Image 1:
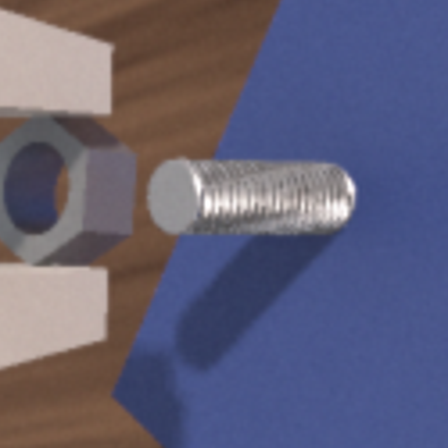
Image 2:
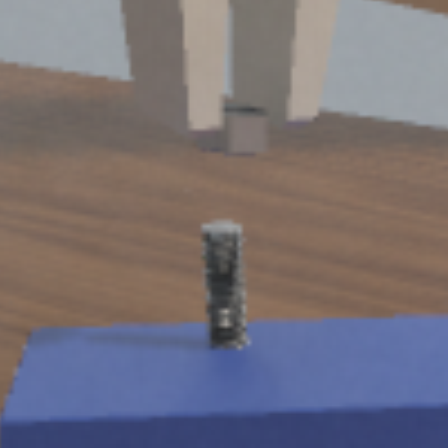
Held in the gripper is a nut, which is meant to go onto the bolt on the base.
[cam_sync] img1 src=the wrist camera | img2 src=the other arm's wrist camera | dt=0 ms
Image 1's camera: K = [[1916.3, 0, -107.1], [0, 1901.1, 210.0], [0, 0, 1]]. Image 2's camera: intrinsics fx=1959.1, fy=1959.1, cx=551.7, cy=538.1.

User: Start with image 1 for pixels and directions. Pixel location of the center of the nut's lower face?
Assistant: [87, 193]

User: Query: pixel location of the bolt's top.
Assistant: [172, 196]

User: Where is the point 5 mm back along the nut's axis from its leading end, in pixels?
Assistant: [36, 188]

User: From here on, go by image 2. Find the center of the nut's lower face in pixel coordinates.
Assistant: [230, 147]

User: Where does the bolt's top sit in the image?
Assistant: [221, 226]

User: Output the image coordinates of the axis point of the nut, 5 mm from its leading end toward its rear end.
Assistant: [231, 110]

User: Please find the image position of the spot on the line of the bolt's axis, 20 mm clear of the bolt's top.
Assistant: [213, 83]

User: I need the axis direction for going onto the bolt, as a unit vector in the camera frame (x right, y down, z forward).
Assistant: [-0.01, 0.93, 0.36]

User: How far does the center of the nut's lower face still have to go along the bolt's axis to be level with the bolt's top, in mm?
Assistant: 12 mm

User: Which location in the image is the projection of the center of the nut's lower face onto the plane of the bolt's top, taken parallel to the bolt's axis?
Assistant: [235, 230]

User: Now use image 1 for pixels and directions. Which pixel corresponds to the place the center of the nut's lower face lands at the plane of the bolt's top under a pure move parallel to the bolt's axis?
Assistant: [206, 195]

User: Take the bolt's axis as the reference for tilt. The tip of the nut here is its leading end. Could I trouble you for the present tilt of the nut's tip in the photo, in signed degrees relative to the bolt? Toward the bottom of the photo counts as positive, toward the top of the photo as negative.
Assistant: +4°

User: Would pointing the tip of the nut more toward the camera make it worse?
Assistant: No

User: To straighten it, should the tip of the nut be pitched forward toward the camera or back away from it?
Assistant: The tip should be pitched forward toward the camera.

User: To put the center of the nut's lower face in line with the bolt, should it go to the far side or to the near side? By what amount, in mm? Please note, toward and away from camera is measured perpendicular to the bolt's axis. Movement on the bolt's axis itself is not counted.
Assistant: 4 mm to the far side

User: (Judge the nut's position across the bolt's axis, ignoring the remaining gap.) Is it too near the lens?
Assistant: Yes
